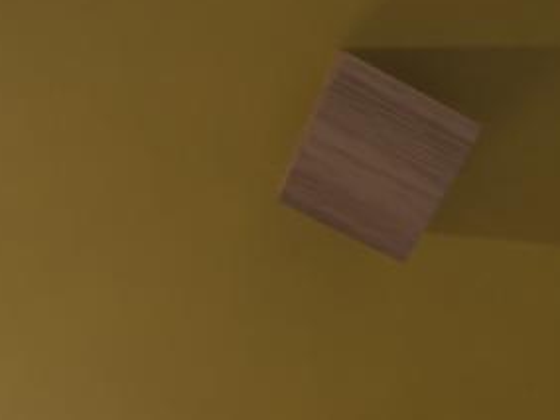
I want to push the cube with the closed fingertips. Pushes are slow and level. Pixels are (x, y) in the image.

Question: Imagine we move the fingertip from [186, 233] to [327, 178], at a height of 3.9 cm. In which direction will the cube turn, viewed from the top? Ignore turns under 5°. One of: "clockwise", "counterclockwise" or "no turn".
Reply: no turn
